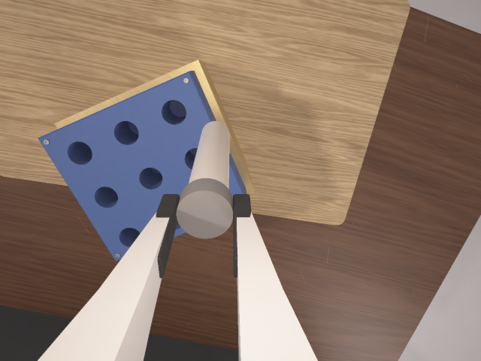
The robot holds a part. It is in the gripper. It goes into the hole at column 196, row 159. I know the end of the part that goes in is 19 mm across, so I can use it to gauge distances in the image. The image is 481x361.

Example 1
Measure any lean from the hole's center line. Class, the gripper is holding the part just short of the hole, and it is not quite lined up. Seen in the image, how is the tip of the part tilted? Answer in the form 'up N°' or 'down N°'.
up 7.7°

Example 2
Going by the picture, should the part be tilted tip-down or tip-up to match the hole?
tip-down

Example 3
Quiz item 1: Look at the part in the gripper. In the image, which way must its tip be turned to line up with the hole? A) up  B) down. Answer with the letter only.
B

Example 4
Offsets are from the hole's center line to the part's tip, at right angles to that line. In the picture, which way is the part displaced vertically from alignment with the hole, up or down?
Up

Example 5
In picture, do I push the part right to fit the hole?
No

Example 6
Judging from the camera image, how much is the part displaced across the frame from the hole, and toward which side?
17.7 mm toward the right

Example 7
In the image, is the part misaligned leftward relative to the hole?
No

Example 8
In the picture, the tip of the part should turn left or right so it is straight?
left

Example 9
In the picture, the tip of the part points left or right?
right
